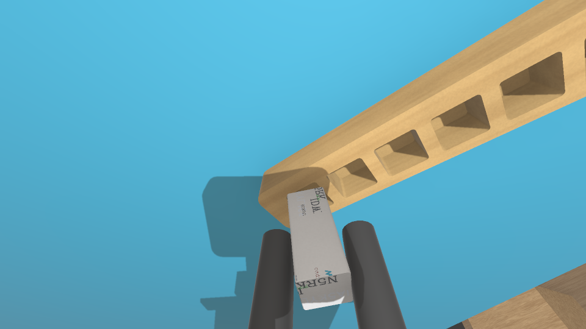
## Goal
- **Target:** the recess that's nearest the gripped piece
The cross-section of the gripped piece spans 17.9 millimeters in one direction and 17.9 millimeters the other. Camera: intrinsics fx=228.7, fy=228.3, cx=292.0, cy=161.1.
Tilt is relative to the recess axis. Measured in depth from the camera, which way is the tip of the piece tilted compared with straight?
Away from the camera
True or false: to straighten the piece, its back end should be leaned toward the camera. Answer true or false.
false
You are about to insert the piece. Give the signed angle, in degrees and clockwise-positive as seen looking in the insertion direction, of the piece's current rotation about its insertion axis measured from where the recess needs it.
+26°
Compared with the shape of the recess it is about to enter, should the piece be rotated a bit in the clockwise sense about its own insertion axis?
No
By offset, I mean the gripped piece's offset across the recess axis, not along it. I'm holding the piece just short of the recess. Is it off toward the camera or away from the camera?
It's off toward the camera.
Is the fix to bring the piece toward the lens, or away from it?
Away from the lens, 2.1 mm.
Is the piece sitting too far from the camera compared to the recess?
No
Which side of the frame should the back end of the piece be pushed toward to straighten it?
Left
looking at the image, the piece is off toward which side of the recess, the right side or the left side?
the left side
